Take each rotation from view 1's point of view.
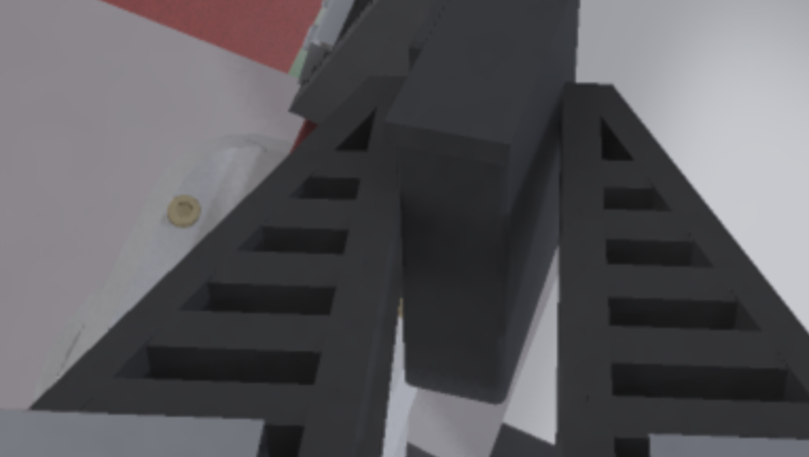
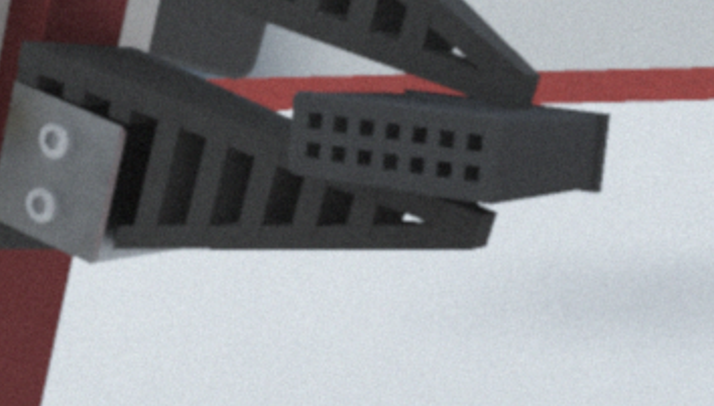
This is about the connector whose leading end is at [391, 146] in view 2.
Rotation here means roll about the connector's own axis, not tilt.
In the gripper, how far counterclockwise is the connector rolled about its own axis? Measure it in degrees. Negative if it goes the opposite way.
-13
